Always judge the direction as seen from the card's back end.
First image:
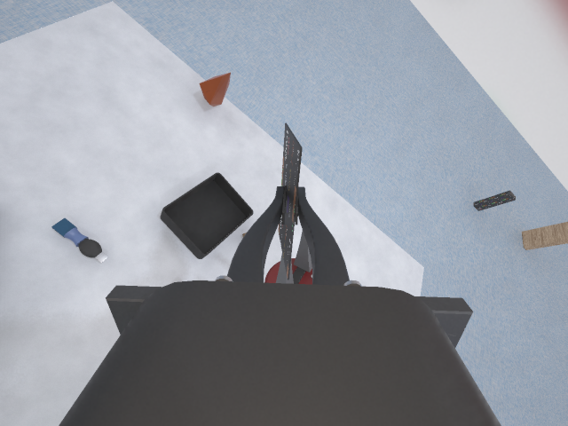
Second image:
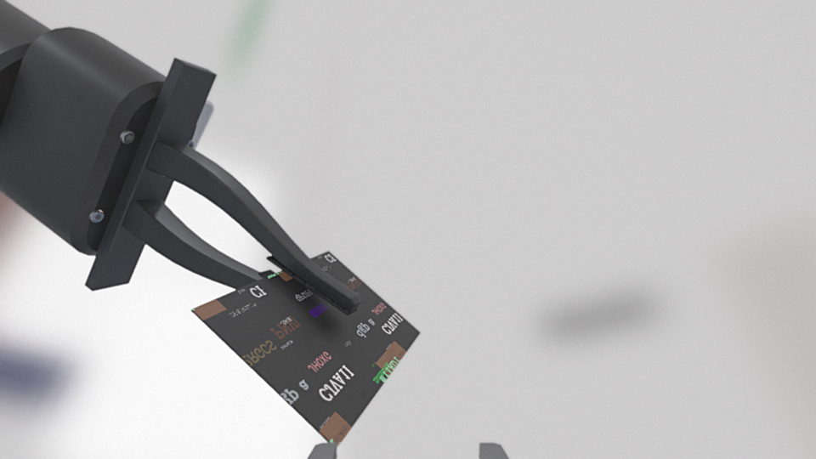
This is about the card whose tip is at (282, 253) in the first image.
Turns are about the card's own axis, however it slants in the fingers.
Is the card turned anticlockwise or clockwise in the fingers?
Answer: anticlockwise
